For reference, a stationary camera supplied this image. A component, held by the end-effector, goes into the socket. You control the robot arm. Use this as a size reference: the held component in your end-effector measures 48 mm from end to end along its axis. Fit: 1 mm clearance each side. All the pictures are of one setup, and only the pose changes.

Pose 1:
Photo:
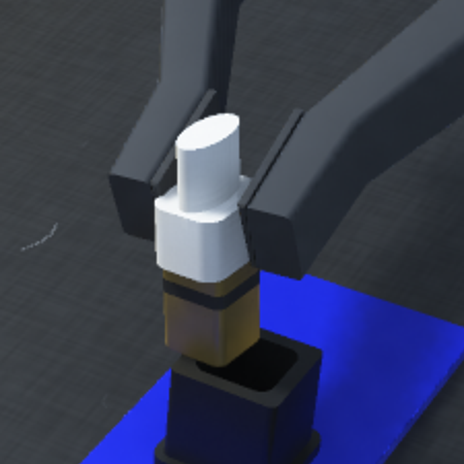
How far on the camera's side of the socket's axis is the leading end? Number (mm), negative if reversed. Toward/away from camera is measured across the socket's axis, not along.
-3.3
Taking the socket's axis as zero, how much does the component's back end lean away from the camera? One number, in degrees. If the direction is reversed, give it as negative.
3
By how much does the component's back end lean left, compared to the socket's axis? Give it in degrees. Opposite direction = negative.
6
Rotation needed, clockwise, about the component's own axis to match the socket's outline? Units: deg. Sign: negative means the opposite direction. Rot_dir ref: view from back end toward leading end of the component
-9
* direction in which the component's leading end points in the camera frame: [0.14, 0.86, 0.50]

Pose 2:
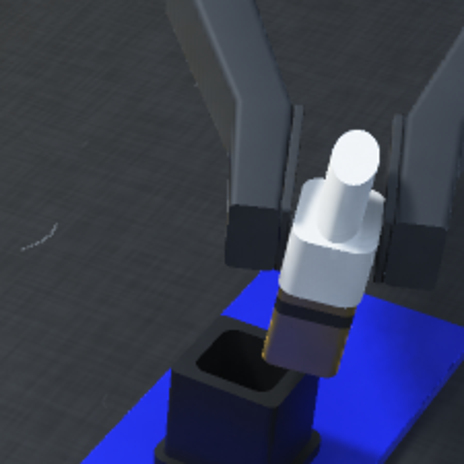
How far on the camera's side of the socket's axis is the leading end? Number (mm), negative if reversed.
4.0
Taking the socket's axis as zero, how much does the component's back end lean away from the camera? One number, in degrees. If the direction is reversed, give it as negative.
-6
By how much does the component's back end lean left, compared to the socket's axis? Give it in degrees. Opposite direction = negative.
-5
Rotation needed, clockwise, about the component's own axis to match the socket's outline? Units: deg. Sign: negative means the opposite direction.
17
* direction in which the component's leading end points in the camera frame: [0.00, 0.74, 0.67]

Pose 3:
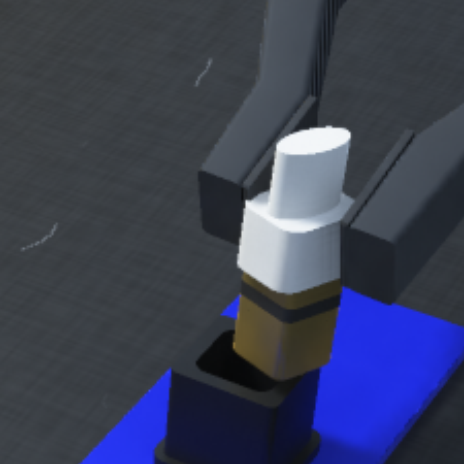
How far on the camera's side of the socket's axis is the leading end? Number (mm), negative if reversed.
1.7
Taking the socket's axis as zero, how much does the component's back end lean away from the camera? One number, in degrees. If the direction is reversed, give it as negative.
4
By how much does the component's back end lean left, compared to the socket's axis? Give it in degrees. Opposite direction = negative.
-1
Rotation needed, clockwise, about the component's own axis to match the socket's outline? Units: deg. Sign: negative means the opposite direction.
-23
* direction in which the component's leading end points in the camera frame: [0.02, 0.86, 0.52]

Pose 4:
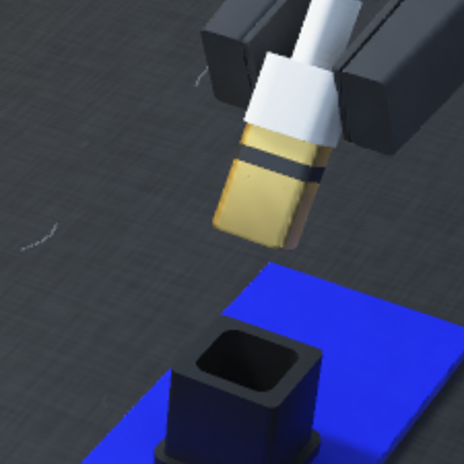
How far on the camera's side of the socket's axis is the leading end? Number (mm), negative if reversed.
2.9
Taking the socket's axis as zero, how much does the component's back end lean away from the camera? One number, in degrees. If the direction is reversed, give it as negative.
28
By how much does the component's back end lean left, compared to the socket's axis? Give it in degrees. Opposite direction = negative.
-13
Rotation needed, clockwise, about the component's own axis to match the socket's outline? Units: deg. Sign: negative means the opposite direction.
6
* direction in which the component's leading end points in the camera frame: [-0.29, 0.94, 0.18]
